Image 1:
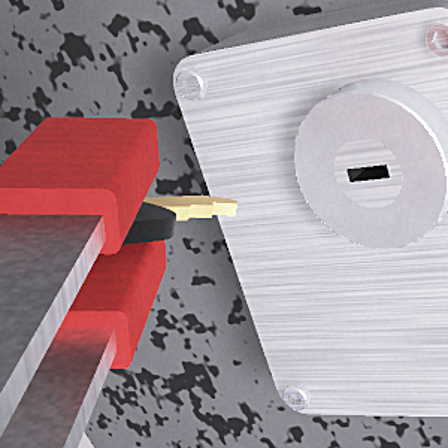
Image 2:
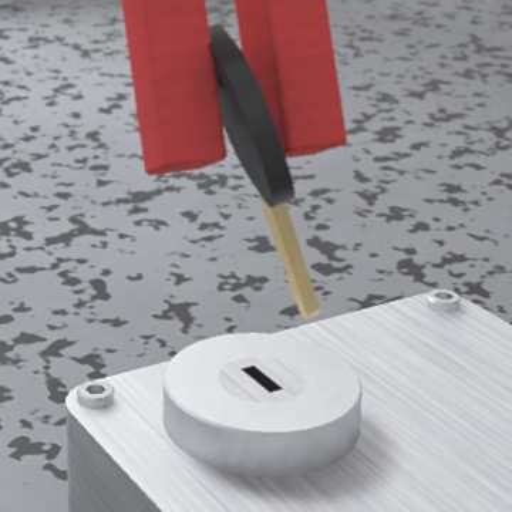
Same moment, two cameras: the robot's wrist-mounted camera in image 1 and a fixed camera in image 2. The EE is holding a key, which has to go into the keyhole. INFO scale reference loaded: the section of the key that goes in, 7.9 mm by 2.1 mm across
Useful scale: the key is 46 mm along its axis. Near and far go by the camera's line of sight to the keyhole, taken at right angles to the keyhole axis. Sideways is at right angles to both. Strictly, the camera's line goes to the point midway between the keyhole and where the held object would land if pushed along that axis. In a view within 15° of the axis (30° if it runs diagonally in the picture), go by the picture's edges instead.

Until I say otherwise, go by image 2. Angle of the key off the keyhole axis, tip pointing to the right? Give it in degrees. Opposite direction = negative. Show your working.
Tip at (309, 312)
30 mm back along its center line: (252, 141)
If it were straight, that would be at (320, 113)
The difference has a component of 66.8 px to the left
At about 7.63 px/mm, that's 66.8 / 7.63 = 8.8 mm
Its rear end leans asin(8.8 / 30) = 17° that way, so its tip points to the right
=> 17

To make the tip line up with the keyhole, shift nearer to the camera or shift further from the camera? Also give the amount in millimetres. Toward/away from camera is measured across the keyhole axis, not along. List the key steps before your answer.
Image 2: tip at (309, 312), keyhole at (261, 379)
Image 1: tip at (230, 205), keyhole at (368, 173)
Let g be the gap along the axis, d the offset away from image 2's camera, and s the offset to the right in image 2
s ≈ 6.5 mm
In image 2 it looks 9.8 mm out along the axis: 0.86 g + 0.5 d - 0.01 s = 9.8
In image 1 it looks -11.8 mm across the axis (down is positive): 0.92 d + 0.39 s = -11.8
Solving: g = 20.5 mm, d = -15.6 mm
=> 15.6 mm further

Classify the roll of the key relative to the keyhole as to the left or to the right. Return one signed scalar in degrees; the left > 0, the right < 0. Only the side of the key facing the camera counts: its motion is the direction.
17

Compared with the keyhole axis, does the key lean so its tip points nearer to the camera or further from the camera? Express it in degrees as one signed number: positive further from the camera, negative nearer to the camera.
13
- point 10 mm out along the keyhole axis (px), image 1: (345, 194)
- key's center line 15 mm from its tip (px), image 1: (173, 208)
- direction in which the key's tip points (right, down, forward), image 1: [0.44, -0.05, 0.90]
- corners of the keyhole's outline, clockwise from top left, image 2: (240, 369), (253, 365), (283, 389), (269, 393)
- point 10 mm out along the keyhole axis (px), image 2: (264, 323)
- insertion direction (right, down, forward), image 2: [0.02, 0.93, 0.36]
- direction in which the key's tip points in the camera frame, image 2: [0.35, 0.81, 0.48]
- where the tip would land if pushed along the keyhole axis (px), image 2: (301, 435)
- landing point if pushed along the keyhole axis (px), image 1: (287, 163)
